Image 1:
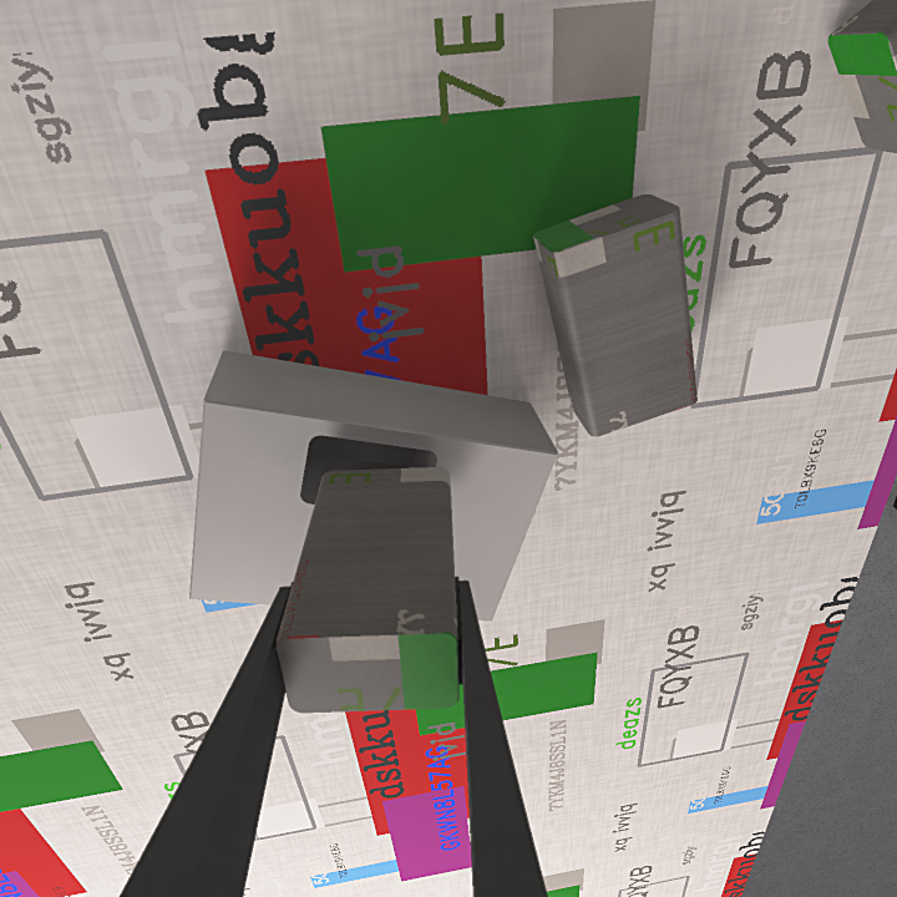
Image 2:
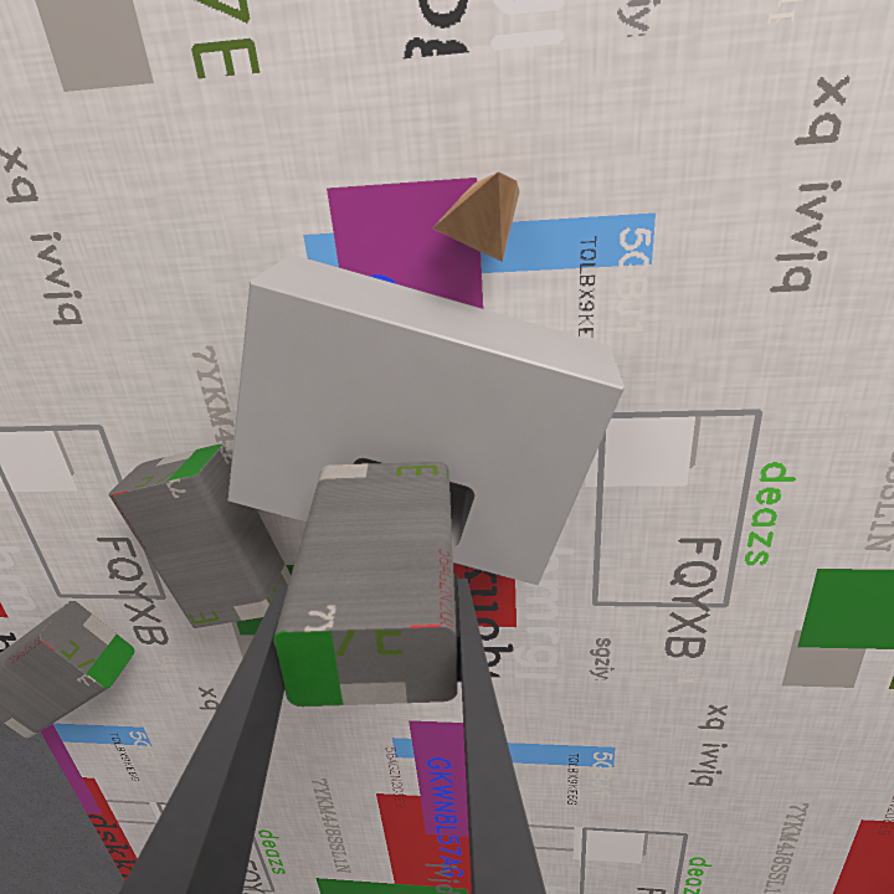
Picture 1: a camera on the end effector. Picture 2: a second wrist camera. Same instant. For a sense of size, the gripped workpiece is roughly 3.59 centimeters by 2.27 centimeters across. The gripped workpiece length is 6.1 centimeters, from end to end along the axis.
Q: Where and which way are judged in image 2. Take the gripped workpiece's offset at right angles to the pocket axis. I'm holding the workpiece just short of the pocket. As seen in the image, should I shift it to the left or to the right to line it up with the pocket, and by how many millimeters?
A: To the right, 6.4 mm

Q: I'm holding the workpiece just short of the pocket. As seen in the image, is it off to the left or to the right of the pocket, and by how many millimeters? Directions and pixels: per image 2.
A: To the left, 6.4 mm

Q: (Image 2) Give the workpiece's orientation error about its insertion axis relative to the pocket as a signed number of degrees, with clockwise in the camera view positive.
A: -15.8°

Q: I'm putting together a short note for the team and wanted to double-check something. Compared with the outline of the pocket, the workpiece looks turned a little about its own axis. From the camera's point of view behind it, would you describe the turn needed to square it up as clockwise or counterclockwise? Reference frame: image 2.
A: Clockwise

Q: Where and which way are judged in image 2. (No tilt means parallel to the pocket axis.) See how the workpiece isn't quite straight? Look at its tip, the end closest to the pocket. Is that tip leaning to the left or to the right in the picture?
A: Left

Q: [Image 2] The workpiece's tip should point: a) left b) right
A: b

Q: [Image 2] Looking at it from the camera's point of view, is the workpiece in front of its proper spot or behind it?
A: front

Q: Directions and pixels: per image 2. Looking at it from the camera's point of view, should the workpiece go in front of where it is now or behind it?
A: behind
